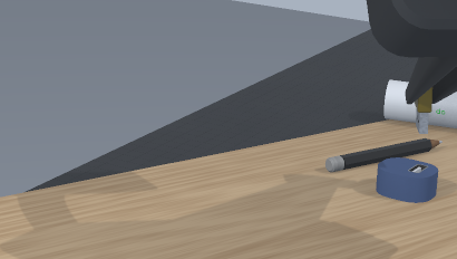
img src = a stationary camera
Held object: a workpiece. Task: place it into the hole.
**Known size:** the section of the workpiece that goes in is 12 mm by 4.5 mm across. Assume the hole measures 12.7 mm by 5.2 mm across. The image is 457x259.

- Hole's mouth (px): (418, 168)
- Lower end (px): (421, 129)
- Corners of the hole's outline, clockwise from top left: (408, 170), (418, 164), (427, 166), (417, 172)
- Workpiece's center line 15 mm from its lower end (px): (422, 102)
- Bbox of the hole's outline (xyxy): [408, 164, 427, 172]
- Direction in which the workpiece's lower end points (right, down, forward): [-0.02, 0.96, 0.27]
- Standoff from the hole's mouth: 20.7 mm
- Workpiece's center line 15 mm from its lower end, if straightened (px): (424, 101)
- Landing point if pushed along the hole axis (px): (418, 168)

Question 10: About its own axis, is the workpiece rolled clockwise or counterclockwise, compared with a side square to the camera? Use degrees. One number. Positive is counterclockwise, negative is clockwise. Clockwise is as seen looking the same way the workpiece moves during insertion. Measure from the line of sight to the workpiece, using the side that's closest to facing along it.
10

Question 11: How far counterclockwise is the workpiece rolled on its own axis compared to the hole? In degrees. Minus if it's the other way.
32

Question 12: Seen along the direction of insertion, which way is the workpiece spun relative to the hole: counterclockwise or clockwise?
It's spun counterclockwise.

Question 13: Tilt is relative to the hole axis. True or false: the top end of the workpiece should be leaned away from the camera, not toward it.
True

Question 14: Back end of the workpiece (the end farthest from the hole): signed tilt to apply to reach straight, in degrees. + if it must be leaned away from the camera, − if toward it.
6°

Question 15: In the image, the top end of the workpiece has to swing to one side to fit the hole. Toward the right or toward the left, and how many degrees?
Toward the right, 3°
